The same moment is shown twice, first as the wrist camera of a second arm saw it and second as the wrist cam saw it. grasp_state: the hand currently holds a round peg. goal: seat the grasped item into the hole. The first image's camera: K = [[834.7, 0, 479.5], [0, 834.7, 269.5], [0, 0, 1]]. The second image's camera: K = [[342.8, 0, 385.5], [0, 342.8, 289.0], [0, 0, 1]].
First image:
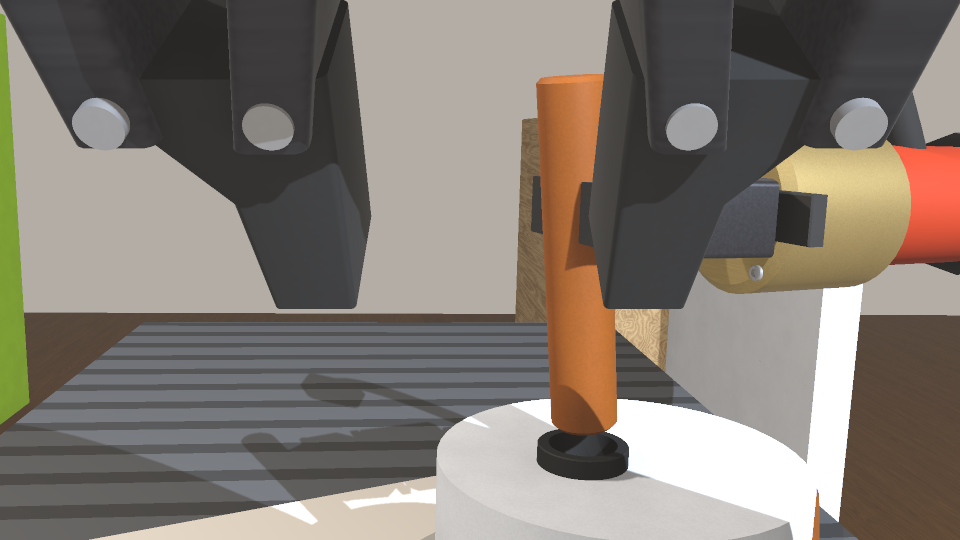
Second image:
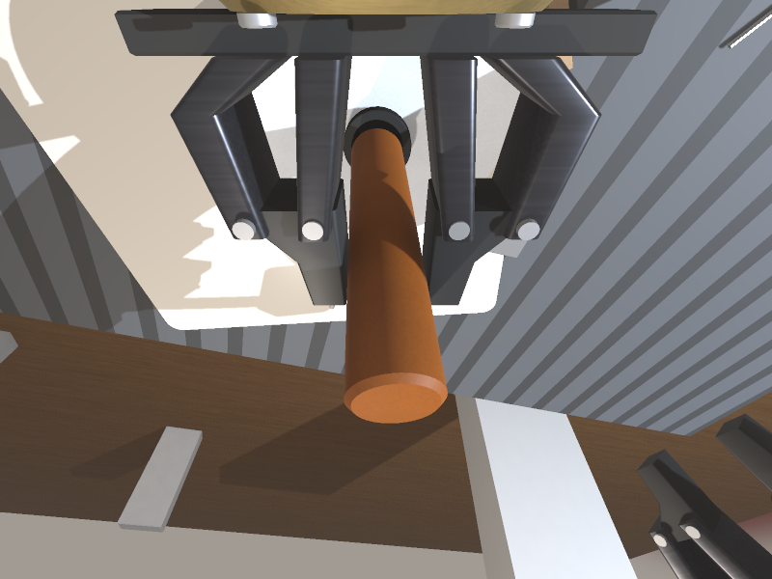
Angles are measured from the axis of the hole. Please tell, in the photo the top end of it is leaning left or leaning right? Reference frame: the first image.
left
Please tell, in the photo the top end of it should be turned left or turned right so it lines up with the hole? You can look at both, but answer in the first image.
right
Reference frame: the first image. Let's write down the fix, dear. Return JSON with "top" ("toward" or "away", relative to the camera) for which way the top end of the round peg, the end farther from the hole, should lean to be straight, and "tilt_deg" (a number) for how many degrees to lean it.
{"top": "away", "tilt_deg": 6}
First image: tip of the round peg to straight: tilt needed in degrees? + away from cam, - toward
-6°
